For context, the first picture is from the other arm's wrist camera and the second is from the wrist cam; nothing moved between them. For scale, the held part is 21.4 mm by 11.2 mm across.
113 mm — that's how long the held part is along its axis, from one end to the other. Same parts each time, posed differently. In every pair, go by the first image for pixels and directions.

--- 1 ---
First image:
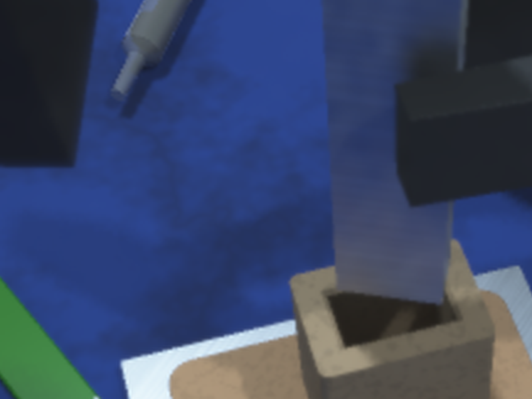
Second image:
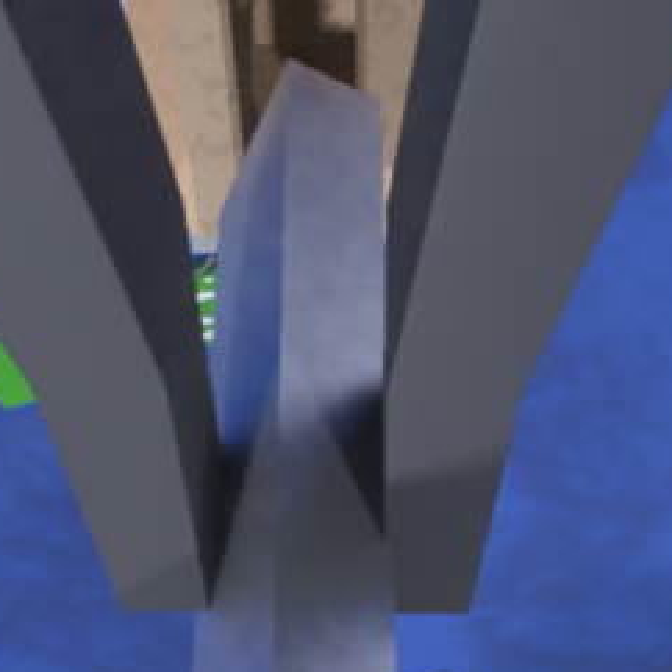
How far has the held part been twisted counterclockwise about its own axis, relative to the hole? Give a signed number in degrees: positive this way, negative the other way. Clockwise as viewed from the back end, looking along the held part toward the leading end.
-26.0
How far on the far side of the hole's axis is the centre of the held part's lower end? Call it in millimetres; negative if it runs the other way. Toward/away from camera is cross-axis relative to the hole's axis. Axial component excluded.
-0.2
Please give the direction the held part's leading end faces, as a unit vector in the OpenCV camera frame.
[-0.06, 0.54, 0.84]

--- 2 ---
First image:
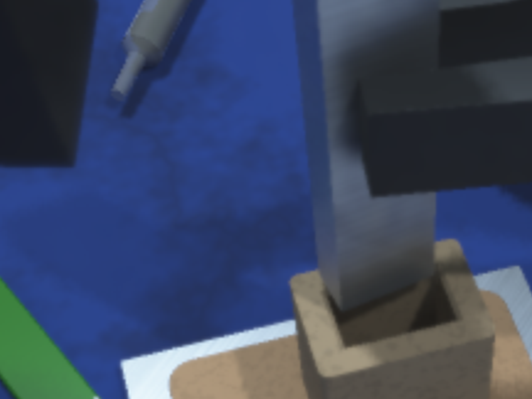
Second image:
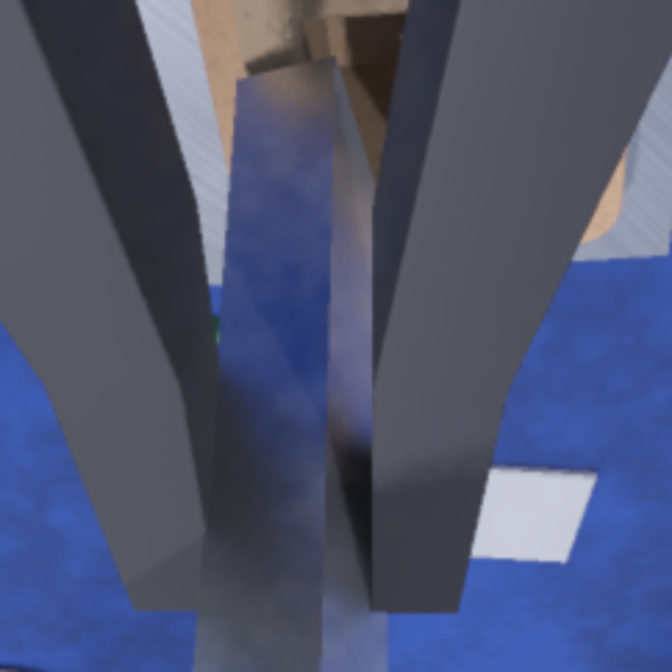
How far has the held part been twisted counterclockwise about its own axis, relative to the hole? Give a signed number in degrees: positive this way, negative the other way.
9.8
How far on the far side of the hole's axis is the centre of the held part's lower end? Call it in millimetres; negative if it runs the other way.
6.5
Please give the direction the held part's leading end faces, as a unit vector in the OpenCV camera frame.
[-0.04, 0.55, 0.83]

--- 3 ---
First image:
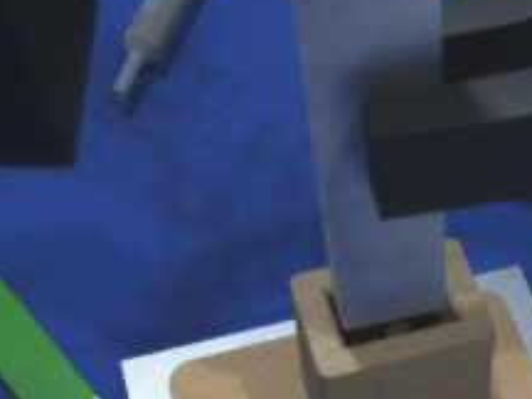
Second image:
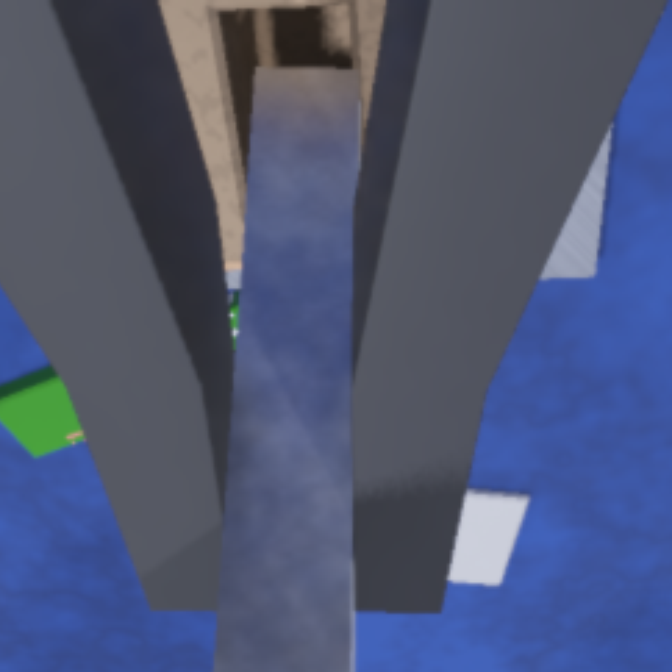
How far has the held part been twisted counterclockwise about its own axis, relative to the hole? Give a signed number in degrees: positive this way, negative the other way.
-3.4
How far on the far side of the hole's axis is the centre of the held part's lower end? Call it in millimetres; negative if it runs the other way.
-2.2
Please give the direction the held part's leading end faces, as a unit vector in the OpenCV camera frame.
[0.00, 0.55, 0.84]
